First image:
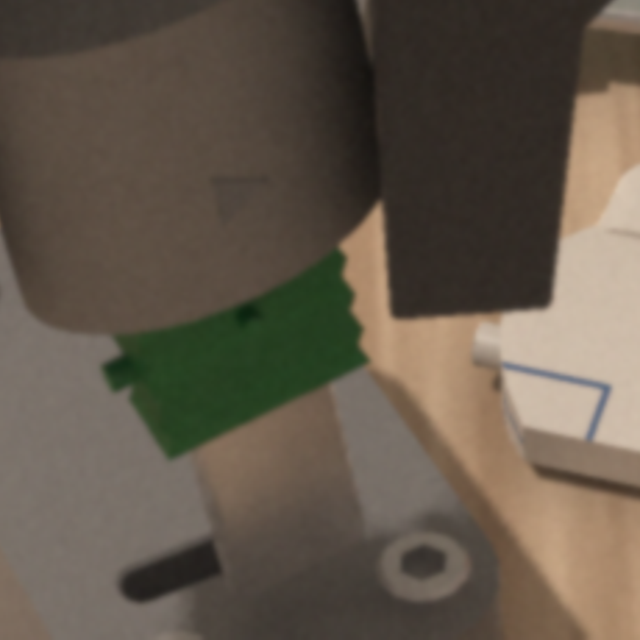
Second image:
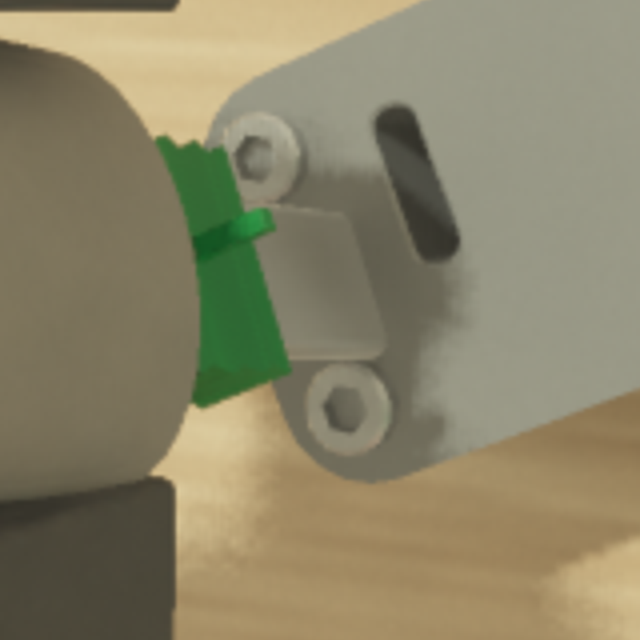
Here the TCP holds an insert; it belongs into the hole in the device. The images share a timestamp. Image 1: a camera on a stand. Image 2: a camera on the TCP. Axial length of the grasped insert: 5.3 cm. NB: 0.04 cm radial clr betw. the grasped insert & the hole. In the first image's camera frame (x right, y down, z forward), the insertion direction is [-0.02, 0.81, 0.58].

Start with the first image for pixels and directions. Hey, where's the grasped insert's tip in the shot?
(298, 558)
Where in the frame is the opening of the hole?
(198, 559)
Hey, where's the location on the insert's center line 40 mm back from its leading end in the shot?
(180, 118)
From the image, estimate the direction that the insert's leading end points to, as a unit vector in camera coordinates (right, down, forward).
[0.08, 0.77, 0.63]
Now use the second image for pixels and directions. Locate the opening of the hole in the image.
(414, 184)
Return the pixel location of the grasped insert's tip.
(354, 286)
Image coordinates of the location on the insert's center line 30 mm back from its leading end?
(83, 267)
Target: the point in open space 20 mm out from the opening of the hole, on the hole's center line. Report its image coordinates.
(272, 197)
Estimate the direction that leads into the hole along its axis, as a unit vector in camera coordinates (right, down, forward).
[0.34, 0.01, 0.94]
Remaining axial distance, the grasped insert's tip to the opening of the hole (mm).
2.5 mm
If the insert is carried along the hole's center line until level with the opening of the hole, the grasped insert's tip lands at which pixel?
(370, 283)
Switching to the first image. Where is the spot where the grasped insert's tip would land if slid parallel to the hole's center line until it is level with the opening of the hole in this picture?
(300, 584)
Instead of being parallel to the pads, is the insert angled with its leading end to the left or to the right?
Right
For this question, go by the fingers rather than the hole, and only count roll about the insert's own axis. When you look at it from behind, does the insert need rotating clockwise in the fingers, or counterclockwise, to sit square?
clockwise
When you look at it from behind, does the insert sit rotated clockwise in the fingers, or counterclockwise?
counterclockwise
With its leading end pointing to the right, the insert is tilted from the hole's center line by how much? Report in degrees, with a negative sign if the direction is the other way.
7
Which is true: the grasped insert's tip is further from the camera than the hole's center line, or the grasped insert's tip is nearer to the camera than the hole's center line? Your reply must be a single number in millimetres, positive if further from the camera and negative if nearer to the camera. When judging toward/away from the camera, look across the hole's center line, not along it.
-3.4
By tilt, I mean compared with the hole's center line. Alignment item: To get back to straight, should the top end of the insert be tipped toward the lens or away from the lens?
The top end should be tipped 3° away from the lens.
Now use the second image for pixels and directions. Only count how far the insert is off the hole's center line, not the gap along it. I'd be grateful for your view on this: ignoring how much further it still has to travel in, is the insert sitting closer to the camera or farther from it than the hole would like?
farther
